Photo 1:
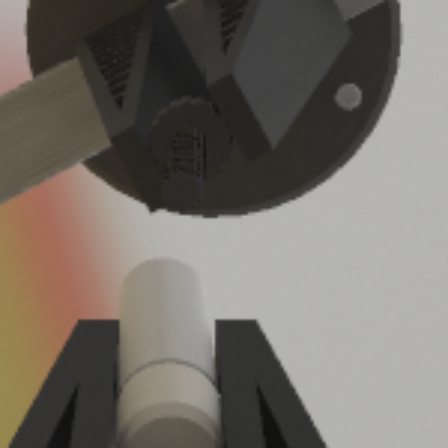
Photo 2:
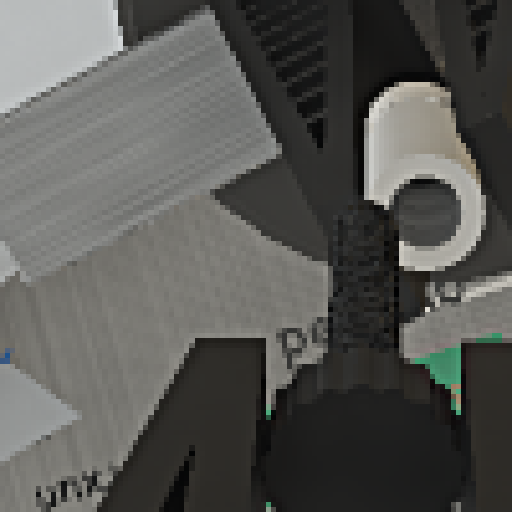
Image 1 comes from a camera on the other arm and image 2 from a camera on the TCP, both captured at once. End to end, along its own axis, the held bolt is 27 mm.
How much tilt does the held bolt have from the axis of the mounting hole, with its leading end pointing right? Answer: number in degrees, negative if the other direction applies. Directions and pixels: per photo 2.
0
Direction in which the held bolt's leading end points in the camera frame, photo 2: [-0.01, -0.25, 0.97]
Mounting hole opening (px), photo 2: x=425, y=212
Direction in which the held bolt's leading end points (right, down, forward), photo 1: [-0.06, 0.08, -0.99]
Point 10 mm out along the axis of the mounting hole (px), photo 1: x=160, y=250
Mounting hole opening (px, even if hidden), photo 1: x=162, y=298
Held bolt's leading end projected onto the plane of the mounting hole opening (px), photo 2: x=365, y=172

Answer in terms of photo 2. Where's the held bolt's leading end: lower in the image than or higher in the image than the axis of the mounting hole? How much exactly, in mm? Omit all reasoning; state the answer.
Higher, 2.6 mm

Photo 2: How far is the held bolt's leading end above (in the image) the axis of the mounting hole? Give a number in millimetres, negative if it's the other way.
2.6
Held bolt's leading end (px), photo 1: x=181, y=192
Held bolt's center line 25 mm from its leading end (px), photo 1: x=191, y=140
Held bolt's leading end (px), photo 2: x=365, y=229

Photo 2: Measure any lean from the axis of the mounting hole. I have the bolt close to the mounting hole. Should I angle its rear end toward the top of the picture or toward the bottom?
Top
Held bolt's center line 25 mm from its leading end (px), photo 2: x=363, y=453
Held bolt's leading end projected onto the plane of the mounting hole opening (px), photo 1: x=187, y=253
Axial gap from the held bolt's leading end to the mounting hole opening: 13.9 mm
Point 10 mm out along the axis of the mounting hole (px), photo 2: x=430, y=255
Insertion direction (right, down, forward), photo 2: [-0.01, -0.08, 1.00]

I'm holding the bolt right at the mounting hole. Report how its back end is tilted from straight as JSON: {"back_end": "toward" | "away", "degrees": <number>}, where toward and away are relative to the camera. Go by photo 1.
{"back_end": "away", "degrees": 9}

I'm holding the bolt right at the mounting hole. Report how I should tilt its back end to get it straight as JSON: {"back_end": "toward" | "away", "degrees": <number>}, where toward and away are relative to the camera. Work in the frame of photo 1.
{"back_end": "toward", "degrees": 9}

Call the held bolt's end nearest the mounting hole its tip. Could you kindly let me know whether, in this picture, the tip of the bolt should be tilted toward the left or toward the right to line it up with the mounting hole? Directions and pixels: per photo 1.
The tip should be tilted toward the right.

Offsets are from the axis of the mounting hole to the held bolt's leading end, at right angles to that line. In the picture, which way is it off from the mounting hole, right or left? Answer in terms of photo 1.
right

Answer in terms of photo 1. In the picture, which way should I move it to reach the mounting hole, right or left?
left
